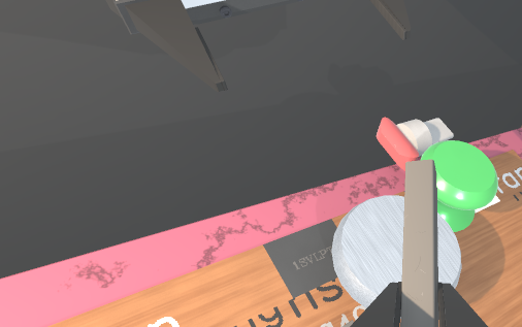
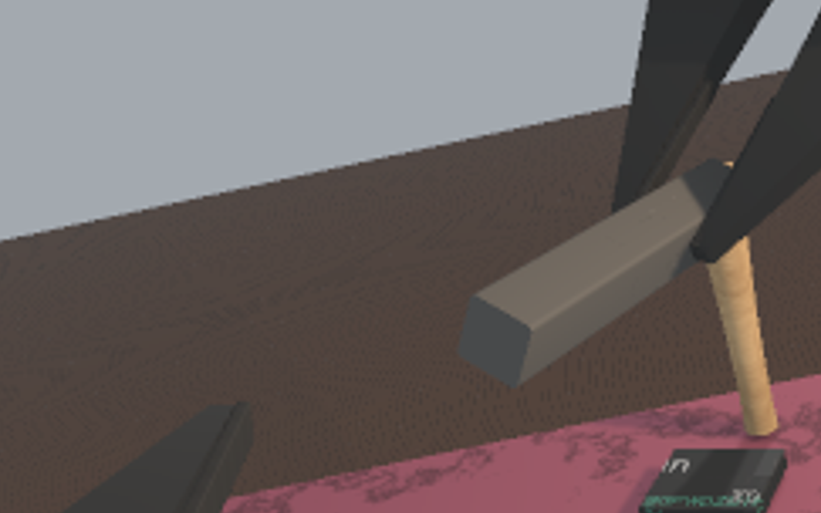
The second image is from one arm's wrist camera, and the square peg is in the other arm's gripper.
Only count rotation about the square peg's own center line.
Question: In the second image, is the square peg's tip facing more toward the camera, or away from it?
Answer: toward
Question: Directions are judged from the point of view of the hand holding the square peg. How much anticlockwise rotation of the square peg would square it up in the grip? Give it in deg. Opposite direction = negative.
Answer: -9.3
